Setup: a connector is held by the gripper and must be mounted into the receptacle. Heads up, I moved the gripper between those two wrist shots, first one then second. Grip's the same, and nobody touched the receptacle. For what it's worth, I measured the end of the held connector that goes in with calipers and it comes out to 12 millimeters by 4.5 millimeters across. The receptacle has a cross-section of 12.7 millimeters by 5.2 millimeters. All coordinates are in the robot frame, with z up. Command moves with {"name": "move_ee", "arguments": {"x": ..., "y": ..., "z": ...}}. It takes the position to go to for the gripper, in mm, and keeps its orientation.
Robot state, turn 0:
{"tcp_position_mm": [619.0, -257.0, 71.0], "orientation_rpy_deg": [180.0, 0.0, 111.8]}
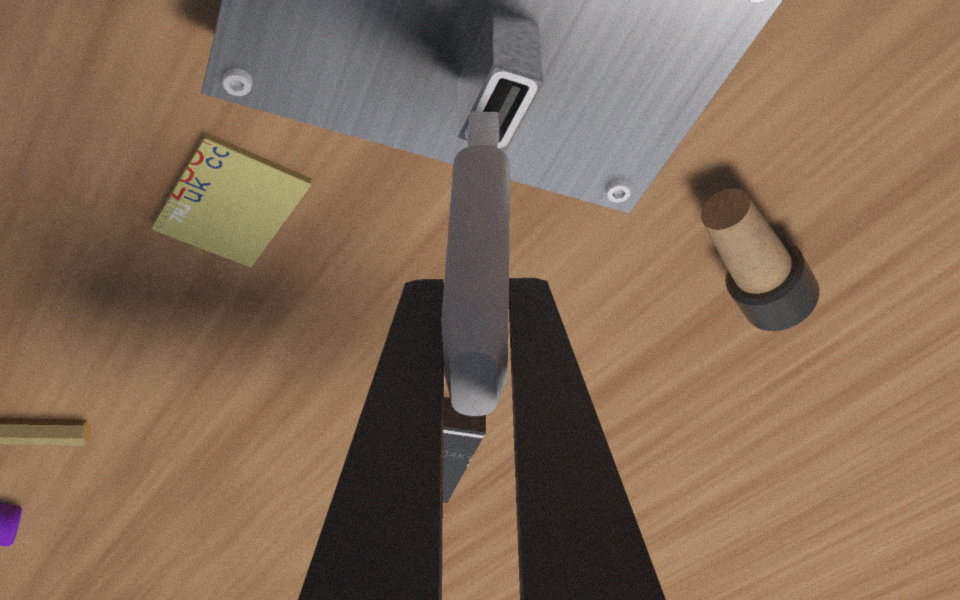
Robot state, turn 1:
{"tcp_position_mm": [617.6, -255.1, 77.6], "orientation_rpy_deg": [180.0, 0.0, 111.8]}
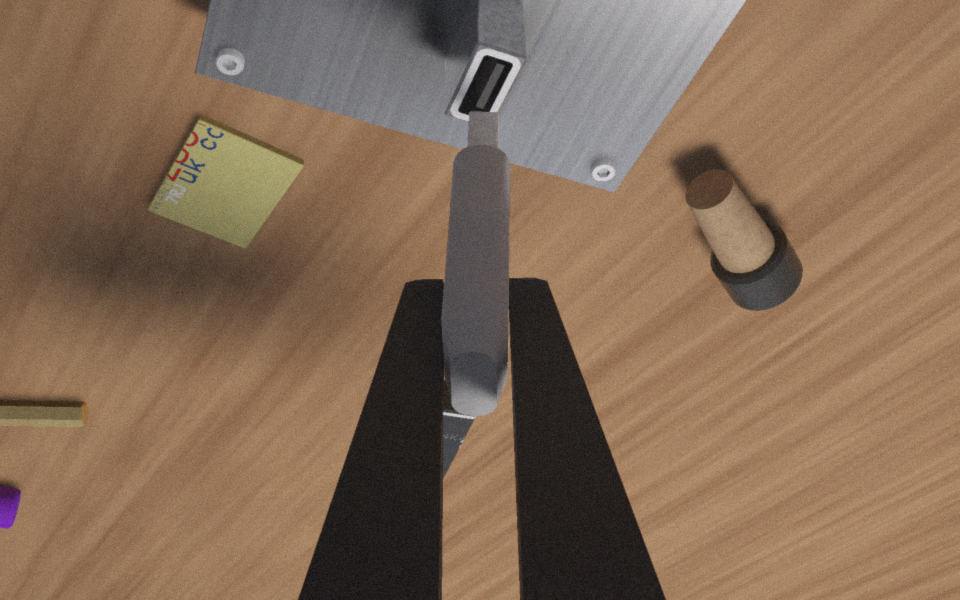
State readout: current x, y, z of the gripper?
[617.6, -255.1, 77.6]
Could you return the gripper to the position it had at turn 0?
{"name": "move_ee", "arguments": {"x": 619.0, "y": -257.0, "z": 71.0}}
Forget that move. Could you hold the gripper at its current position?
{"name": "move_ee", "arguments": {"x": 617.6, "y": -255.1, "z": 77.6}}
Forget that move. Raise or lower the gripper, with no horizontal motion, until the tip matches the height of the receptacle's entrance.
{"name": "move_ee", "arguments": {"x": 617.6, "y": -255.1, "z": 65.1}}
